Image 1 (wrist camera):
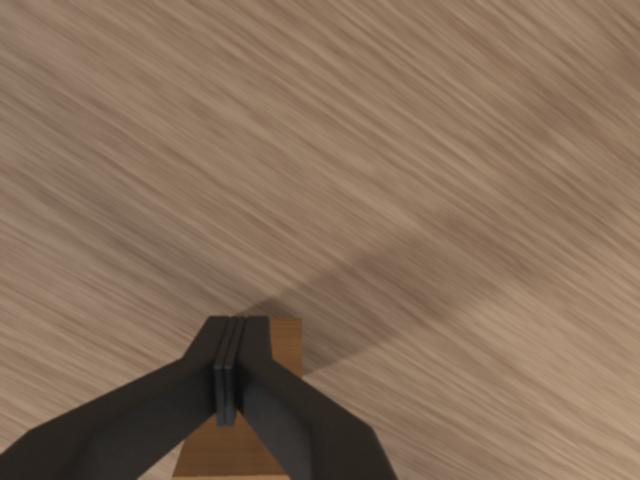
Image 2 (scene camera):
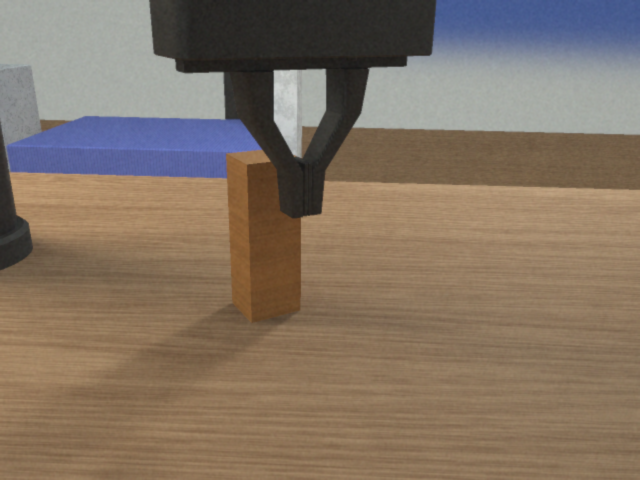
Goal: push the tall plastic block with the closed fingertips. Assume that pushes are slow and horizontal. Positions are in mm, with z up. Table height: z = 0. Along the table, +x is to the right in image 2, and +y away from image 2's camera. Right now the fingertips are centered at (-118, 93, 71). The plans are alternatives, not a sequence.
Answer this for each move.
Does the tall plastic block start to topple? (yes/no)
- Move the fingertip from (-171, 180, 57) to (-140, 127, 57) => yes
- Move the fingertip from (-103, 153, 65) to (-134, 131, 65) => yes
